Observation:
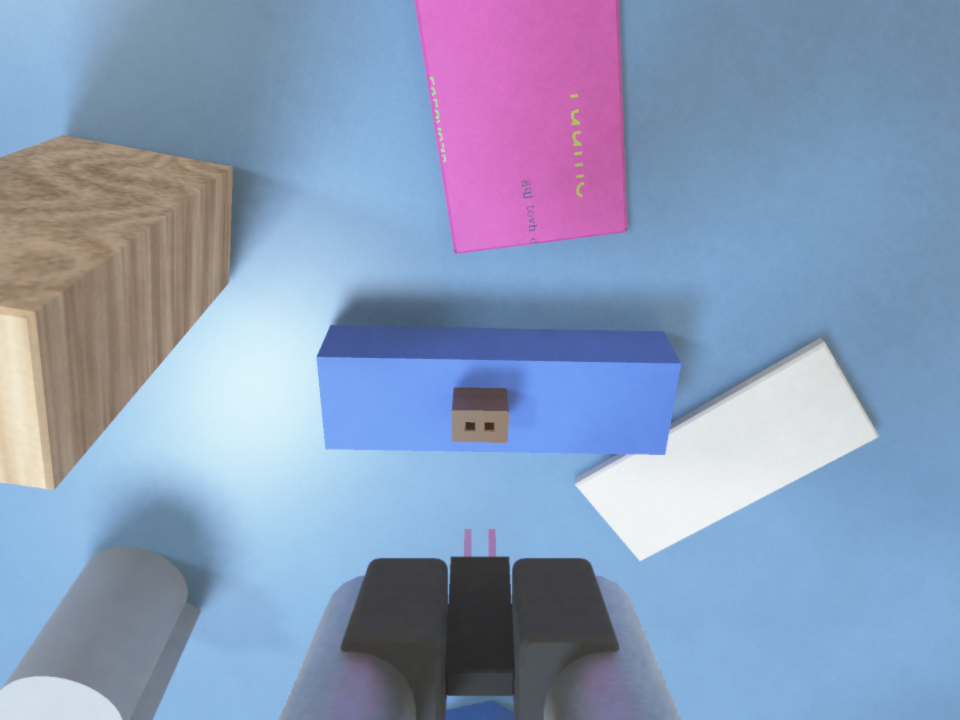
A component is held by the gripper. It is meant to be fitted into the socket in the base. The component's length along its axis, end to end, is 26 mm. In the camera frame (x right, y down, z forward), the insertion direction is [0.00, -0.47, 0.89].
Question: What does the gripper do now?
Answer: It's lined up and straight, so push it straight in.
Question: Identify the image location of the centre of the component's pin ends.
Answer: (480, 531)
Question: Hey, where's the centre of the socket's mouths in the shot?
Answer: (480, 426)
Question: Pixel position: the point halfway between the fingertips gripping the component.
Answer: (480, 620)
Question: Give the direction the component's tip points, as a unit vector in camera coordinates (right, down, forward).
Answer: [0.00, -0.47, 0.89]
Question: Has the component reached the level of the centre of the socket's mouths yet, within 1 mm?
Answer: No
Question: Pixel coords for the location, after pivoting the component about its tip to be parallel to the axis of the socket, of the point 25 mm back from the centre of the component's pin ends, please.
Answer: (480, 677)
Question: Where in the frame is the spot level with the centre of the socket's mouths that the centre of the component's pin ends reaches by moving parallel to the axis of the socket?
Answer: (480, 426)
